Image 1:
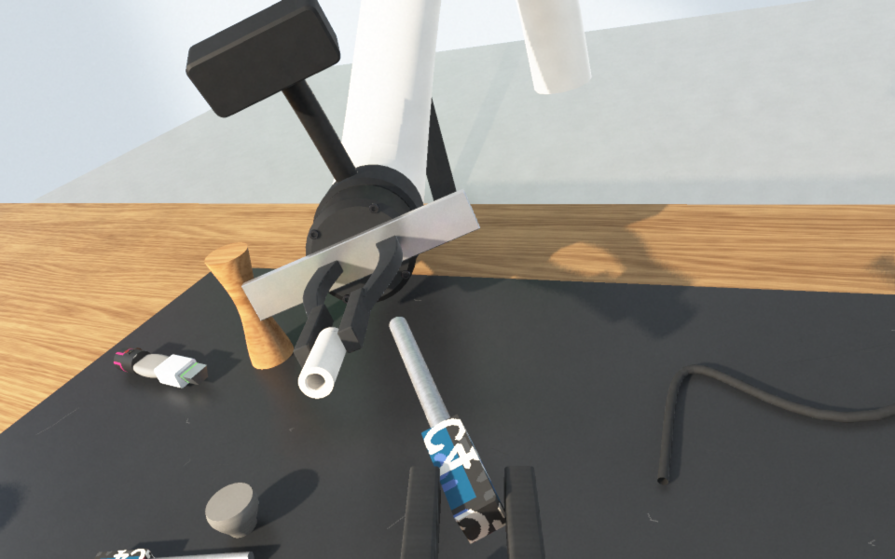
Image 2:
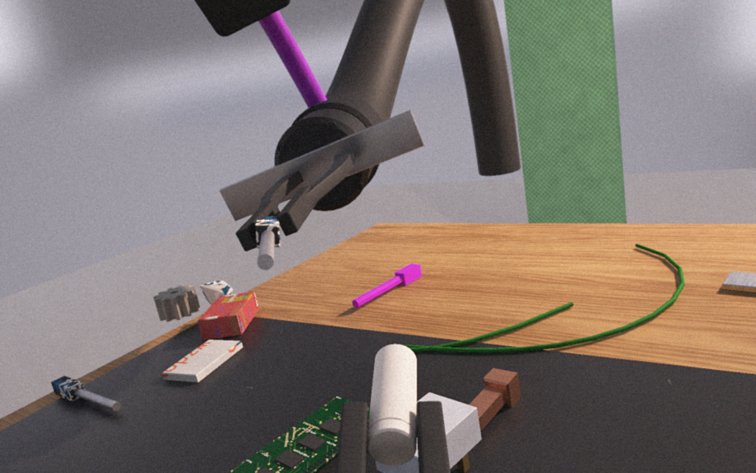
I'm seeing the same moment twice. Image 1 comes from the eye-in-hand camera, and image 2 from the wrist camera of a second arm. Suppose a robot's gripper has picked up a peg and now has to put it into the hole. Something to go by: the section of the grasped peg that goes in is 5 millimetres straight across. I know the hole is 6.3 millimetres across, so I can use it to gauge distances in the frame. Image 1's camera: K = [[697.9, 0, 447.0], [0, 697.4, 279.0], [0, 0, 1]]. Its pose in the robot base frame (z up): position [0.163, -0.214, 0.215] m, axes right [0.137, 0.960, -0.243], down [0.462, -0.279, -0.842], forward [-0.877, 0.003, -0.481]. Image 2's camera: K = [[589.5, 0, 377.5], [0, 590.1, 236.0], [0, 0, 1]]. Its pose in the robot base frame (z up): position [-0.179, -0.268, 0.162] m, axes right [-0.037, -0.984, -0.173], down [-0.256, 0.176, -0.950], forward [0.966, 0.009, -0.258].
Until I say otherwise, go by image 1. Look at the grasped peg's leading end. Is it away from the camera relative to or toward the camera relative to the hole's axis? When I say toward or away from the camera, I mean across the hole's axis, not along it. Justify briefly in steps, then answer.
Image 1: tip at (398, 324), hole at (315, 382)
Image 2: tip at (265, 262), hole at (395, 361)
Let g be the gap along the axis, d the offset away from image 1's camera, and s the offset to the right in image 1
s ≈ 17.8 mm
In image 1 it looks -23.2 mm out along the axis: 0.51 g + 0.85 d - 0.06 s = -23.2
In image 2 it looks 27.5 mm out along the axis: 0.61 g - 0.55 d - 0.57 s = 27.5
Solving: g = 24.8 mm, d = -40.9 mm
=> toward

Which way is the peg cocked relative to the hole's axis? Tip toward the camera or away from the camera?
toward

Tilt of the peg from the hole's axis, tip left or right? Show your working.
Tip at (398, 324)
50 mm back along its center line: (449, 443)
If it were straight, that would be at (376, 419)
The difference has a component of 79.0 px right
At about 4.58 px/mm, that's 79.0 / 4.58 = 17.2 mm
Its tail end leans asin(17.2 / 50) = 20° that way, so its tip points left
=> left

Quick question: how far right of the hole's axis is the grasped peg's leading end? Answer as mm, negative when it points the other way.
17.8
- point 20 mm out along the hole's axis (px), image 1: (302, 414)
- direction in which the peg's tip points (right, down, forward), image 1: [-0.29, -0.47, 0.83]
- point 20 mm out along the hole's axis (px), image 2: (397, 321)
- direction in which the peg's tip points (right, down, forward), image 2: [0.16, 0.17, -0.97]
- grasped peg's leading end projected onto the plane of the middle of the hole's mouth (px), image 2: (244, 305)
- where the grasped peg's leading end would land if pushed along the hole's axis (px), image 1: (405, 292)

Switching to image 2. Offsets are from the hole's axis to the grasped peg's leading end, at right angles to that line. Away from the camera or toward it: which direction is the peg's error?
Toward the camera.

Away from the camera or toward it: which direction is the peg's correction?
Away from the camera.
